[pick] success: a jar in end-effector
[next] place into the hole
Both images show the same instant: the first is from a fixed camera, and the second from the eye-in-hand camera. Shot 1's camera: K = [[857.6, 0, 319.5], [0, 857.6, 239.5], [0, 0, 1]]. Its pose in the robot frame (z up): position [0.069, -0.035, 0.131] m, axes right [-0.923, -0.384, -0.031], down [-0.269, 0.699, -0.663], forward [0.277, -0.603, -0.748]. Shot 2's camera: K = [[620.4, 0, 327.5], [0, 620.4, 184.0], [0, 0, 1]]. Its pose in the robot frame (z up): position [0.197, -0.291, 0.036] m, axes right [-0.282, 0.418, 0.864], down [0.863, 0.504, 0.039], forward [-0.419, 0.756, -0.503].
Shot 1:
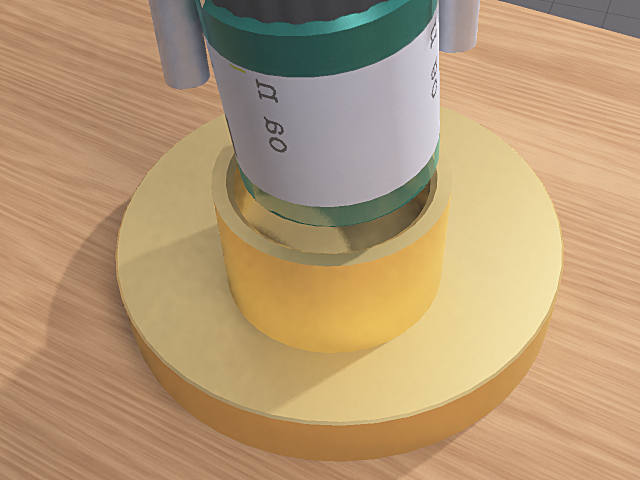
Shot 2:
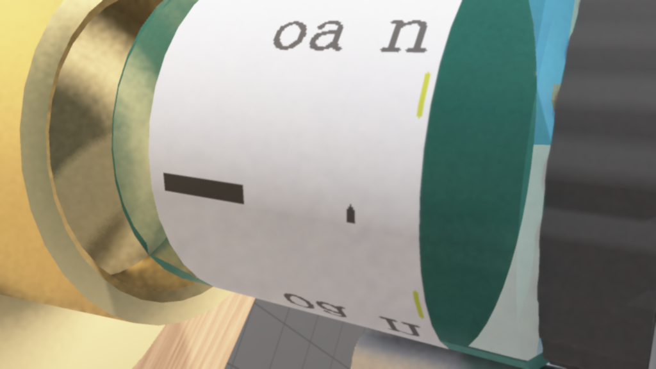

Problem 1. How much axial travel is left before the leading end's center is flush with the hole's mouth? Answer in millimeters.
8.6 mm
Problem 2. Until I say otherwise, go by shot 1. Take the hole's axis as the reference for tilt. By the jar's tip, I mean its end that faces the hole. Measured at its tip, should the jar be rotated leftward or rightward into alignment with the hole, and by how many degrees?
Leftward, 5°
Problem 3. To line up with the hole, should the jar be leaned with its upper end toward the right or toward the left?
Its upper end should be leaned toward the right.
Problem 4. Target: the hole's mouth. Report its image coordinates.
(331, 174)
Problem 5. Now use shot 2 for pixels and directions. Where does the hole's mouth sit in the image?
(187, 143)
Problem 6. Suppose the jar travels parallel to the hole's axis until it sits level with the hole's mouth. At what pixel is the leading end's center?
(192, 132)
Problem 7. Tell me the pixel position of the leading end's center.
(223, 132)
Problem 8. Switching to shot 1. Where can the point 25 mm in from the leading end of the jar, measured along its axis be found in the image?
(330, 91)
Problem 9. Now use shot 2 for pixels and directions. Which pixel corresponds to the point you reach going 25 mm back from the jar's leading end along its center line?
(331, 143)
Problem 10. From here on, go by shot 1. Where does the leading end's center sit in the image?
(339, 155)
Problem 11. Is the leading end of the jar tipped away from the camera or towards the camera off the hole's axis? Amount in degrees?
1 degree away
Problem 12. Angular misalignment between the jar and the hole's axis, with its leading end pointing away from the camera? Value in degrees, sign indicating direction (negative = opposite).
1
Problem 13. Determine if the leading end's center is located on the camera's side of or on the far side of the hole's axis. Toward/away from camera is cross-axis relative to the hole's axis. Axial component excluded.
camera's side
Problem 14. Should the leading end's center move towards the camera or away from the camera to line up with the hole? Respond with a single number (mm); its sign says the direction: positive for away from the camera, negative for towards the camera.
1.1
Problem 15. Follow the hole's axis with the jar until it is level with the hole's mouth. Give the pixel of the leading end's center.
(339, 176)
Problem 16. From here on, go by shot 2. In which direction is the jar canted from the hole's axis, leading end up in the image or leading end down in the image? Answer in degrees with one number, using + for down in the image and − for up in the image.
-5
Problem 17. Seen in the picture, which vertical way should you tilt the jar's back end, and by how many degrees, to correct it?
Up, 5°
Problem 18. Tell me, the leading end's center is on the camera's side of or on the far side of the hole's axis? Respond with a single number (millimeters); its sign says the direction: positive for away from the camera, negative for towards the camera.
1.5
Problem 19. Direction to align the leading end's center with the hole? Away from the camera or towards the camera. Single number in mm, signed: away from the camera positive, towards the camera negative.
-1.5
